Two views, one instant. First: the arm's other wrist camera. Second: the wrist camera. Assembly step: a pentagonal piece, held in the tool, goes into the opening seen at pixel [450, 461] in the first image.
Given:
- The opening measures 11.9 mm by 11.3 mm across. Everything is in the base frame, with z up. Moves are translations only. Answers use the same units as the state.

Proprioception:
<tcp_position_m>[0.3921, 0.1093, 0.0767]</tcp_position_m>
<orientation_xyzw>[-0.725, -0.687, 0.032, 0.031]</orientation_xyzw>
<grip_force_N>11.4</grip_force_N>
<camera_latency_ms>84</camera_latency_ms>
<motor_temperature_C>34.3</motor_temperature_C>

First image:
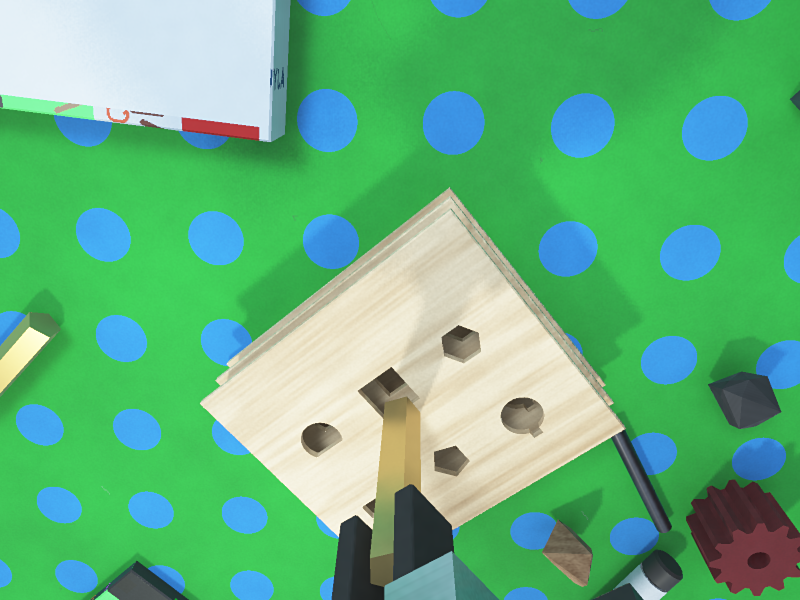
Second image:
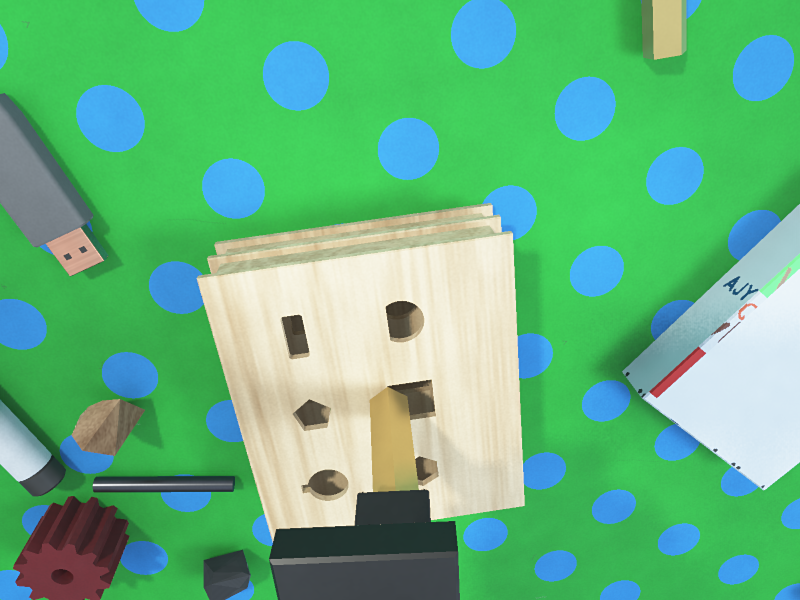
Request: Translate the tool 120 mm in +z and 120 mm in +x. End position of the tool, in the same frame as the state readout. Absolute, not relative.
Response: [0.5121, 0.1093, 0.1967]
